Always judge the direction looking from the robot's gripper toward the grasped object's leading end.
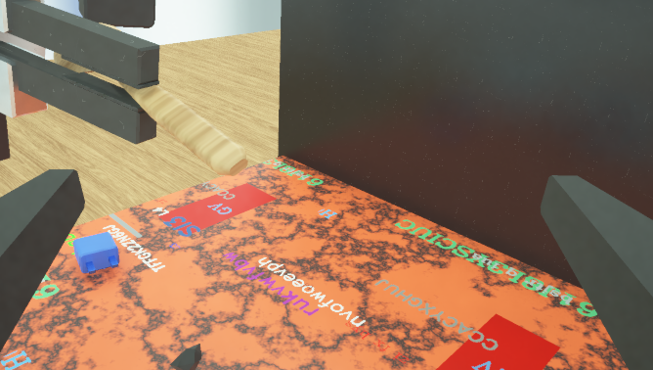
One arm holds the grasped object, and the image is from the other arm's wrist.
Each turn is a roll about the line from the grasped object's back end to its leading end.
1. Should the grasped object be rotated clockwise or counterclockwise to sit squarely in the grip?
counterclockwise

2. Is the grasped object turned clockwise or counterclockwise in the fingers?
clockwise
